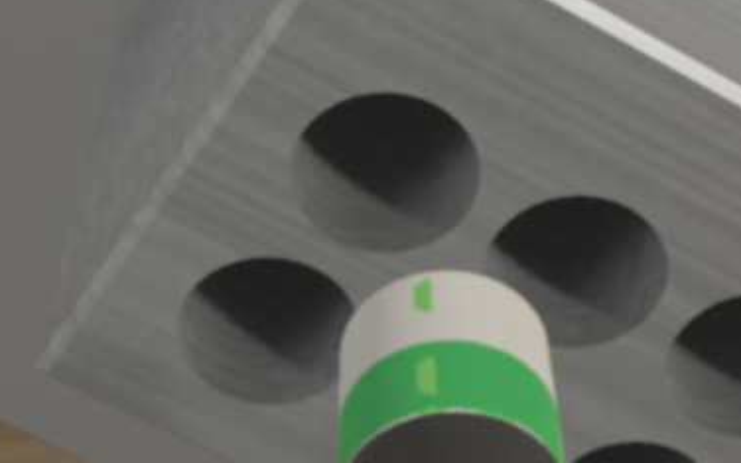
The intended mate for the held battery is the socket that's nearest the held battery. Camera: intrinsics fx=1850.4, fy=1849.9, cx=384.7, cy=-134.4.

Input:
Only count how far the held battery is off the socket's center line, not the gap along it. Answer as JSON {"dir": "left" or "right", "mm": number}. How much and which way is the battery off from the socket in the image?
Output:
{"dir": "right", "mm": 4.1}
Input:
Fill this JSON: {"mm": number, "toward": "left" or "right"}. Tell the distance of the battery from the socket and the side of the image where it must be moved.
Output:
{"mm": 4.1, "toward": "left"}
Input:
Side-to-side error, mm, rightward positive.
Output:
4.1 mm
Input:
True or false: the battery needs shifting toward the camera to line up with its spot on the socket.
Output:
False
